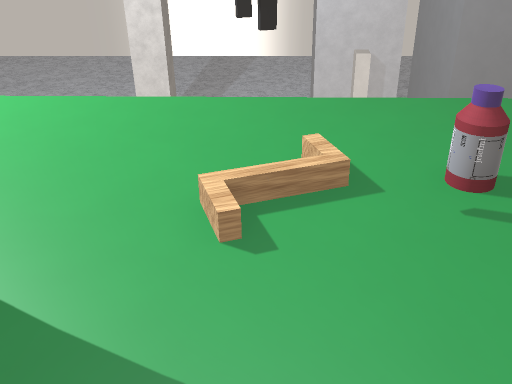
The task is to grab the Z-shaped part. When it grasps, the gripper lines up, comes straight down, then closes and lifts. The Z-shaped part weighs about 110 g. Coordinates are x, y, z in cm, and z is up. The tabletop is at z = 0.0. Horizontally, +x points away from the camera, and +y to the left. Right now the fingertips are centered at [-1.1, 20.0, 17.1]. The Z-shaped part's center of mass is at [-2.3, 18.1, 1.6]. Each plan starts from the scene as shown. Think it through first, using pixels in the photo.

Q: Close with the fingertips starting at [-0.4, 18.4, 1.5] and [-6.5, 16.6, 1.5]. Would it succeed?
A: Open fingertips: [272, 172] and [292, 200]
Their height above the table: 1.5 cm
Way in: clear.
The fingers overlap it by 1.7 cm from their tips.
Width at the pads: 2.0 cm
Once gripped, the pads press on it head-on.
Weight: about 110 g
Center of mass: [275, 180], 0.2 cm horizontally from the middle of where it's gripped
The pads can hold that.
Answer: Yes

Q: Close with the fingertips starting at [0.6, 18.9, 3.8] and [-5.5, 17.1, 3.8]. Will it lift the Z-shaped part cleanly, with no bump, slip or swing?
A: Open fingertips: [266, 149] and [286, 175]
Their height above the table: 3.8 cm
Way in: clear.
Between the pads: nothing. They close 0.6 cm short of it.
Answer: No

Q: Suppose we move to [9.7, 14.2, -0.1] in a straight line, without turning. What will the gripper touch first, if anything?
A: Path of the gripper's tip: [254, 22] to [302, 148]
Height above the table: 17.1 cm to -0.1 cm
After 17.2 cm, a finger hits the Z-shaped part at [312, 139].
Answer: The Z-shaped part

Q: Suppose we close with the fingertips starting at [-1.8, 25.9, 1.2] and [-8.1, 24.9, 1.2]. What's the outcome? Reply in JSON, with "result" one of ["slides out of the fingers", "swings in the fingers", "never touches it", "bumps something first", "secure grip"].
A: Open fingertips: [201, 182] and [205, 212]
Their height above the table: 1.2 cm
Way in: a finger hits the Z-shaped part at [211, 195].
Answer: {"result": "bumps something first"}

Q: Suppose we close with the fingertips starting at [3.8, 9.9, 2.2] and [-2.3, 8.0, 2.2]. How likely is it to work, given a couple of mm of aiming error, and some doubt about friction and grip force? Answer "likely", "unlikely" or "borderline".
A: Open fingertips: [345, 150] and [373, 173]
Their height above the table: 2.2 cm
Way in: clear.
Between the pads: nothing. They close 0.9 cm to the side of it.
Answer: unlikely

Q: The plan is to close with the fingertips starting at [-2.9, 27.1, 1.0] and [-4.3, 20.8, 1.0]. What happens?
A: Open fingertips: [189, 189] and [249, 194]
Their height above the table: 1.0 cm
Way in: a finger hits the Z-shaped part at [251, 172].
Answer: A finger hits the Z-shaped part on the way in.
